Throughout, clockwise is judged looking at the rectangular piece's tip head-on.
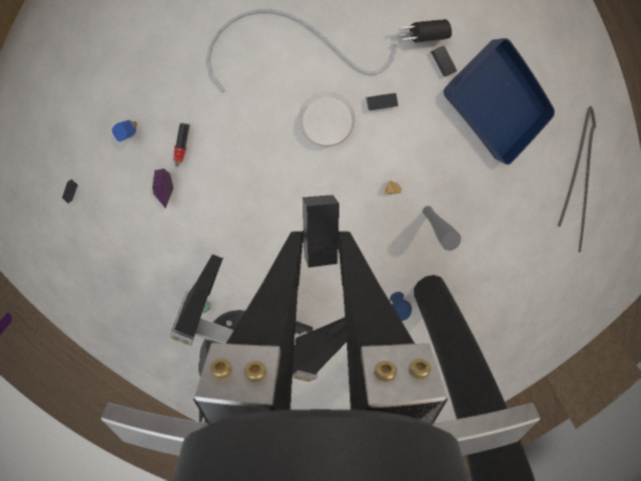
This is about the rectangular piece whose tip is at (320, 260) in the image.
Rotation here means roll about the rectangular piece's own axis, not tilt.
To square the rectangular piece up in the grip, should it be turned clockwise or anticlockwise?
anticlockwise
